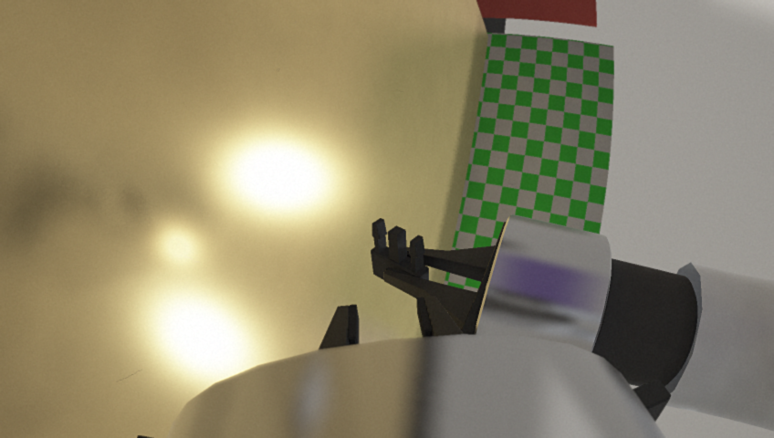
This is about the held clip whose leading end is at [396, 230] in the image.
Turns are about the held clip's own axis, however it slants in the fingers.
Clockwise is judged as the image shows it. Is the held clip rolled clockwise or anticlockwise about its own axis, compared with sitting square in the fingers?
clockwise
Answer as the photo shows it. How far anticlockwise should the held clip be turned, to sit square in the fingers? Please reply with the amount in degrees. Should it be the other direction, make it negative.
16
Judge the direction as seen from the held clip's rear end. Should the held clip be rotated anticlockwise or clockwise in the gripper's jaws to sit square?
clockwise
